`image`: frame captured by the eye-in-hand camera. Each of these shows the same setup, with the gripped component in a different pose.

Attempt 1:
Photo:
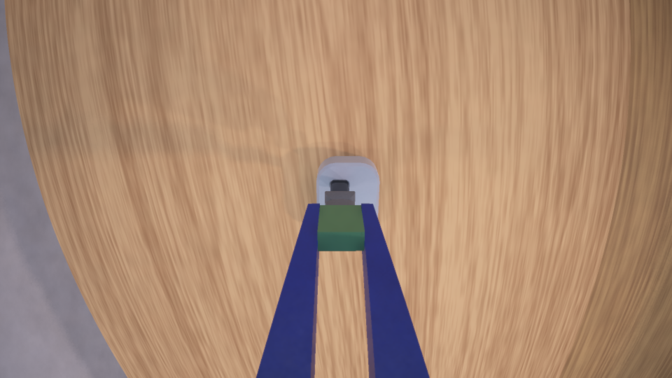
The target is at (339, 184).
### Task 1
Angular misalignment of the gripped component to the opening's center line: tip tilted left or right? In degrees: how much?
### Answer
0.0 degrees
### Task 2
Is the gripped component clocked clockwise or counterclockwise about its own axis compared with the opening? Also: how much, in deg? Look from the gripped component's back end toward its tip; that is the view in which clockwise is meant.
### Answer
0.0 degrees
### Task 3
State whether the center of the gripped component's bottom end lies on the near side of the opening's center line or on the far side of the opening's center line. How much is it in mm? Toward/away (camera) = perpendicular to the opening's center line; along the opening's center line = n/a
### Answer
0 mm
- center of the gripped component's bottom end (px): (339, 185)
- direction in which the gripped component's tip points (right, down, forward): [0.00, -0.37, 0.93]

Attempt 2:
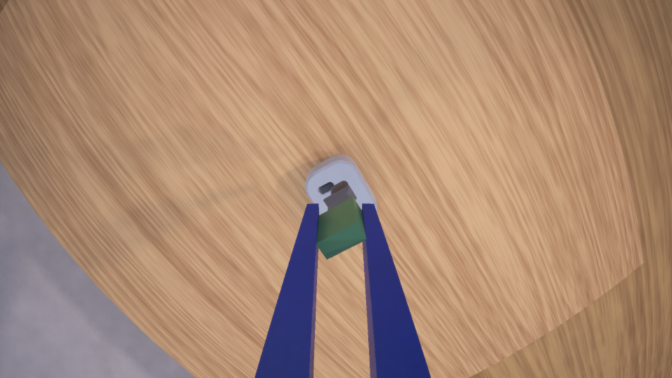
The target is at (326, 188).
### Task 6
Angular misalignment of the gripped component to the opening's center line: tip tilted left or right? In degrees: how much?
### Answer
0.0 degrees
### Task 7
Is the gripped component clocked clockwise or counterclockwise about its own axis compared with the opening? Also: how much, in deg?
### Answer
1.0 degrees counterclockwise
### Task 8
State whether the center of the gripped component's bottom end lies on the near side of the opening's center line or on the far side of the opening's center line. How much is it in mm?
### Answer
10 mm to the near side
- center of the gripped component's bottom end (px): (339, 185)
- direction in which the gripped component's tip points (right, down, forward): [0.00, -0.37, 0.93]
